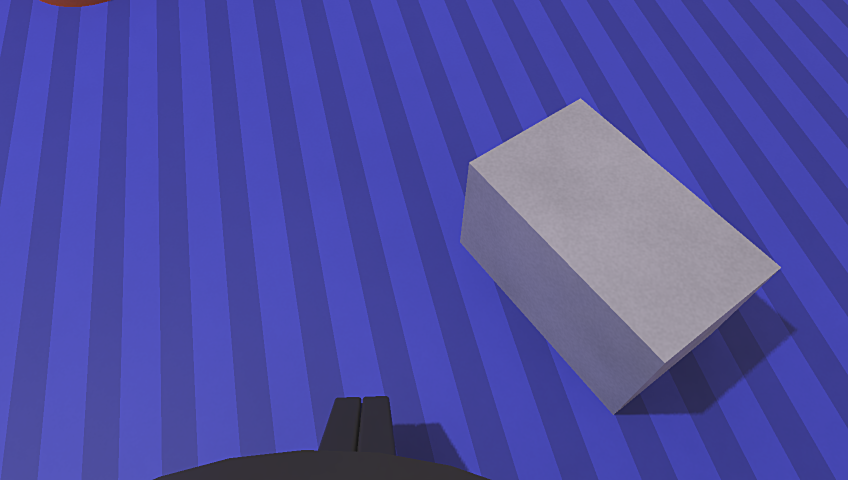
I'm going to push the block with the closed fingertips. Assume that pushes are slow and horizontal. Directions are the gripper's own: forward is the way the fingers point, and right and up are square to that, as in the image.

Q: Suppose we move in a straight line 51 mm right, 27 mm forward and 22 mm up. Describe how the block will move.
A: It slides along with almost no turn.
